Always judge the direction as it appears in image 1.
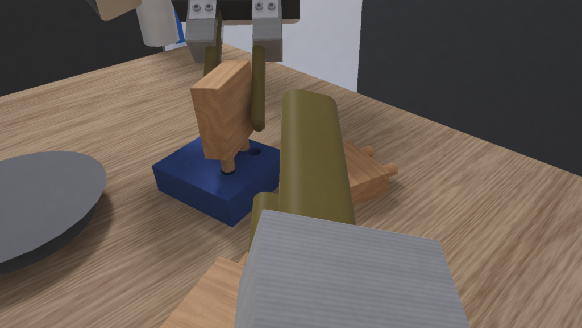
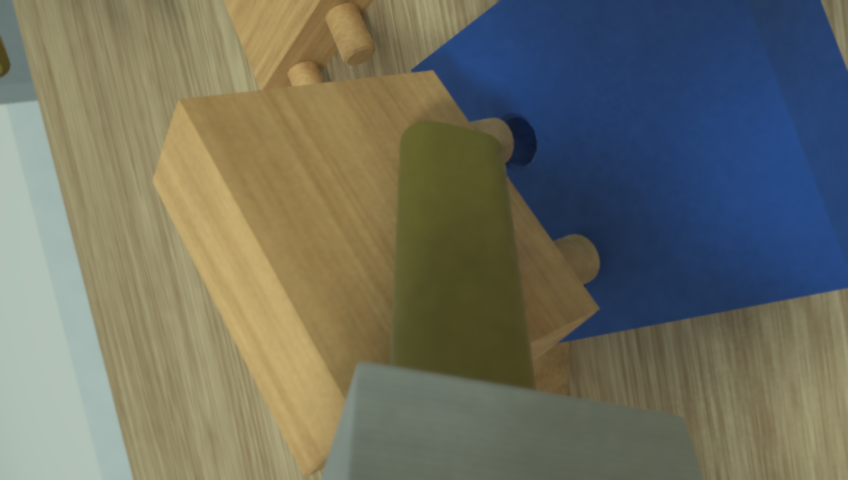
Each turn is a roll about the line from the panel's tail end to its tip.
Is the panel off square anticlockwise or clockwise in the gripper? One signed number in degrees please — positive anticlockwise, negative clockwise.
-15.4

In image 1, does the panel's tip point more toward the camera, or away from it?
away

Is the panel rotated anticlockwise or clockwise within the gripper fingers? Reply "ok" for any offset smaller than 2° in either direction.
clockwise
